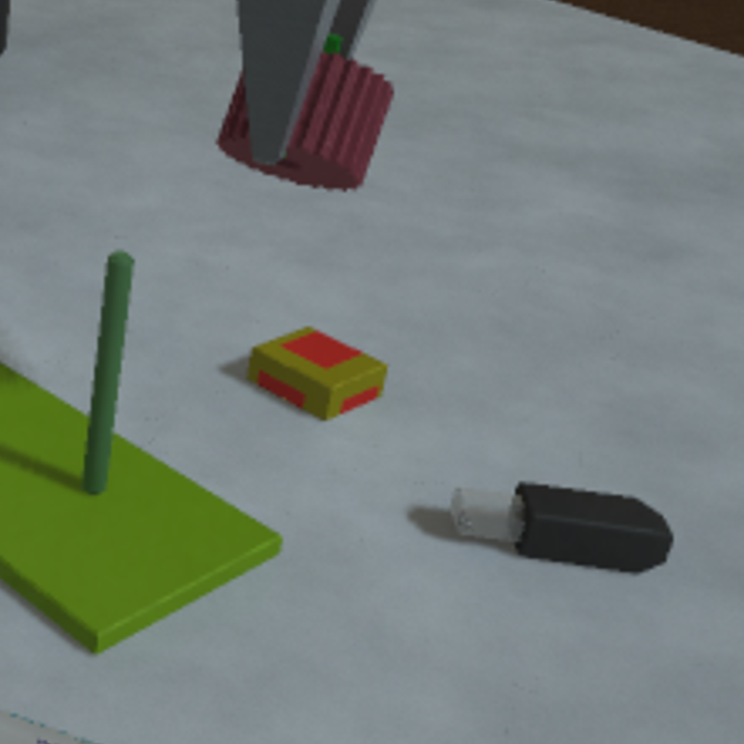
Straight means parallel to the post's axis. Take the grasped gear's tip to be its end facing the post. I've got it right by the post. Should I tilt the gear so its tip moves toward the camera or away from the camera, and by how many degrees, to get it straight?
Tip away from the camera, 33.1°

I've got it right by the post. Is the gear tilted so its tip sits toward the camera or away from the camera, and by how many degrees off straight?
Tip toward the camera, 33.1°

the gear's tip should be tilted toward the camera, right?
no

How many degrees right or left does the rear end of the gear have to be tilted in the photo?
10.7° left.

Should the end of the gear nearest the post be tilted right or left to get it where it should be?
right

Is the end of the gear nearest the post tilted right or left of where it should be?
left

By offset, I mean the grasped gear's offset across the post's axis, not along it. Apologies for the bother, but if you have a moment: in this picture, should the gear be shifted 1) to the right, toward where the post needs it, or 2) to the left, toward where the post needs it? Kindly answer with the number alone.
2

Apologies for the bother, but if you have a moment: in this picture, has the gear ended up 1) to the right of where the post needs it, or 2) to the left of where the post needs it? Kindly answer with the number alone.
1

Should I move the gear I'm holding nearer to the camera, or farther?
I should move it nearer.

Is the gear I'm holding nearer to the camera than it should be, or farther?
It's farther than it should be.
